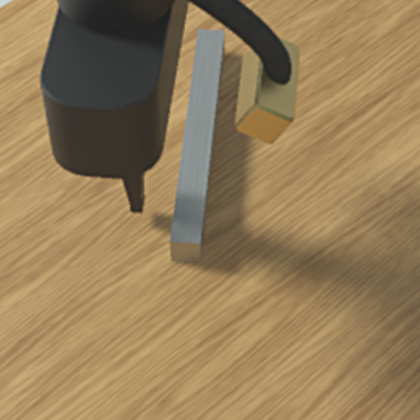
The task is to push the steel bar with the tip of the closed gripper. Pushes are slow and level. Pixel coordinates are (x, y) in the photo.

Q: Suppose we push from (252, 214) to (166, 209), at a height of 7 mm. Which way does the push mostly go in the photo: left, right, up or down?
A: left

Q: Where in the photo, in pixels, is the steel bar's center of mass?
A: (199, 139)

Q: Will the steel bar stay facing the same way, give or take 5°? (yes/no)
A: no
